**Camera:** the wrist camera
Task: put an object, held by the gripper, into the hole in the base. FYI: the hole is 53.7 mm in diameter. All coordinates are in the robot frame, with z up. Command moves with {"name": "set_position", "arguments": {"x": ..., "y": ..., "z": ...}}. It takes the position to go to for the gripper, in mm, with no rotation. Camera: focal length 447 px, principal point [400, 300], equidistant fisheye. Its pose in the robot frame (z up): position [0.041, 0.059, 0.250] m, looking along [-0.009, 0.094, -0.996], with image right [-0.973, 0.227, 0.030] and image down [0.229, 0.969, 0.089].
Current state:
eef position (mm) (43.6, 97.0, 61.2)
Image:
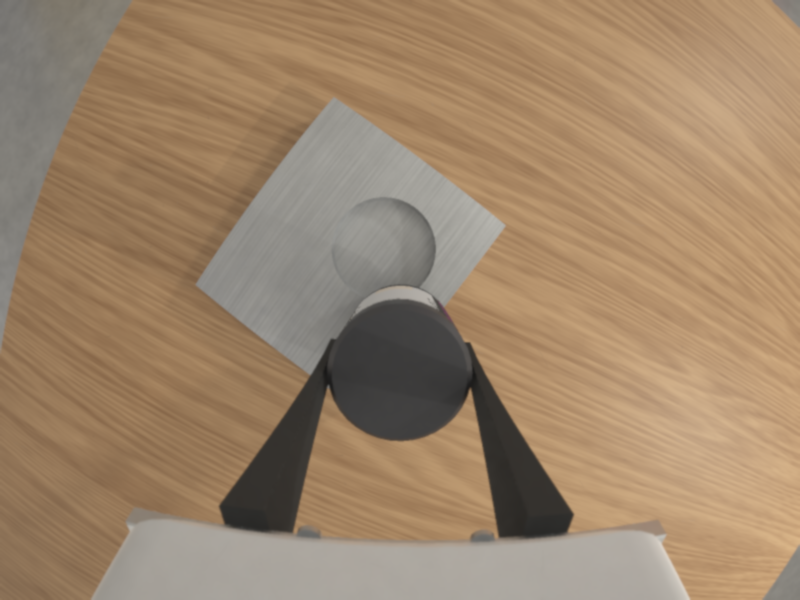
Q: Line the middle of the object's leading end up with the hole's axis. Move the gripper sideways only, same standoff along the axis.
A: {"name": "set_position", "arguments": {"x": 42.0, "y": 52.9, "z": 61.2}}

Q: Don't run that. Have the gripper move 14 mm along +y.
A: {"name": "set_position", "arguments": {"x": 43.6, "y": 111.0, "z": 61.2}}
